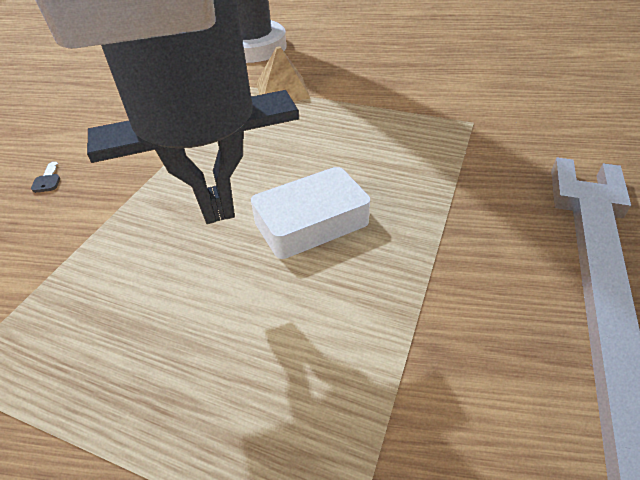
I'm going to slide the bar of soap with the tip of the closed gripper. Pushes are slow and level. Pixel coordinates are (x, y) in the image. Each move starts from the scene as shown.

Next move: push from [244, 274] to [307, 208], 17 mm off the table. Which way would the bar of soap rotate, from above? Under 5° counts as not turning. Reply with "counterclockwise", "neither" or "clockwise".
neither

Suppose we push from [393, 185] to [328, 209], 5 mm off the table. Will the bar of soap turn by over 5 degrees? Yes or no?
No

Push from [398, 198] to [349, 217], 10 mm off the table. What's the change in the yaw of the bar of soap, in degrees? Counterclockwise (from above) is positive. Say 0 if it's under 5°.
-14

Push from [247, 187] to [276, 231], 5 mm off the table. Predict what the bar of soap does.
It slides, and turns counterclockwise by about 30° (seen from above).

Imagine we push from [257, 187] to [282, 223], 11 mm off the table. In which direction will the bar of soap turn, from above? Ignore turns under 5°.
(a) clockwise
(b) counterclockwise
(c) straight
b

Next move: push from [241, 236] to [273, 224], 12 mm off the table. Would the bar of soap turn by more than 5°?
No.
